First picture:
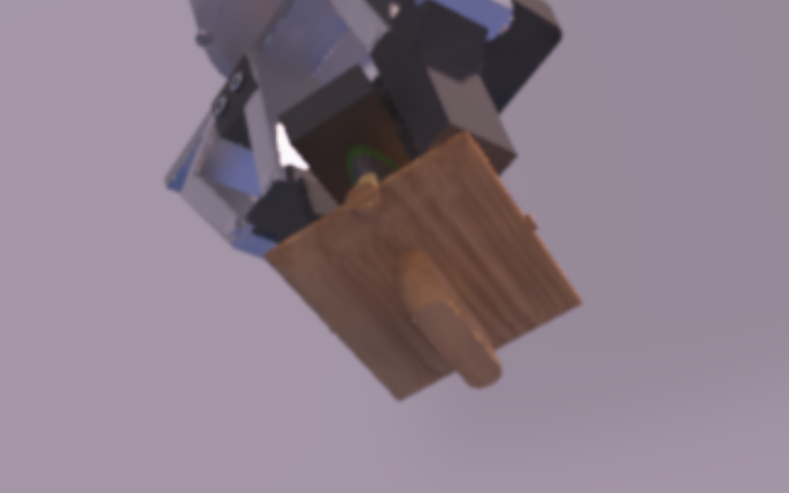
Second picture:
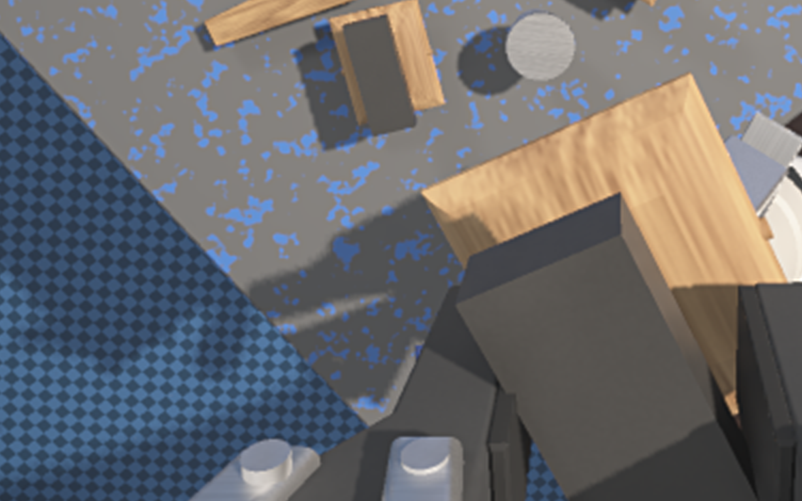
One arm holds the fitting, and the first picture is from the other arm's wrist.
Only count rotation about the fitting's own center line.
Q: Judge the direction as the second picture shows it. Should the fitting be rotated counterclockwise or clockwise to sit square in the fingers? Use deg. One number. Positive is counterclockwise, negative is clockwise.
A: -24
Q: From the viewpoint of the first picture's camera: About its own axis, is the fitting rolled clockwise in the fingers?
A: yes
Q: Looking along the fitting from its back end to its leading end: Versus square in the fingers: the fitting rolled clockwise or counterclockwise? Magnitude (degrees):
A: counterclockwise, 24°
